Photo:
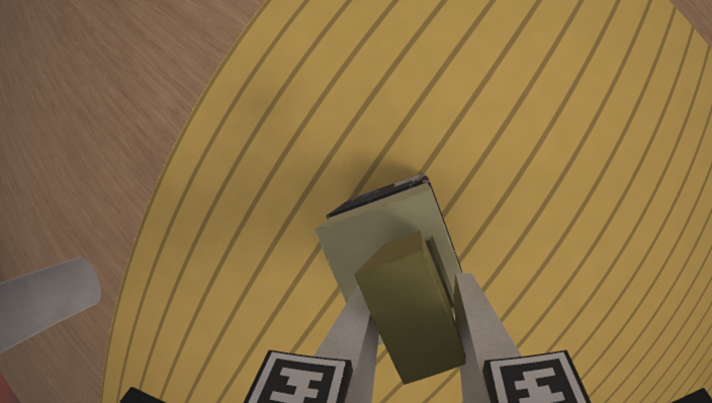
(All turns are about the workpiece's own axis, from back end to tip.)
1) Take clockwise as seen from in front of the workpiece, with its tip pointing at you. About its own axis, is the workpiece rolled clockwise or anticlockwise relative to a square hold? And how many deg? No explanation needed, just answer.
21° clockwise

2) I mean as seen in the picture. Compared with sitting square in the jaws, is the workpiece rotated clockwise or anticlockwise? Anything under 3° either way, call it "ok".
Anticlockwise
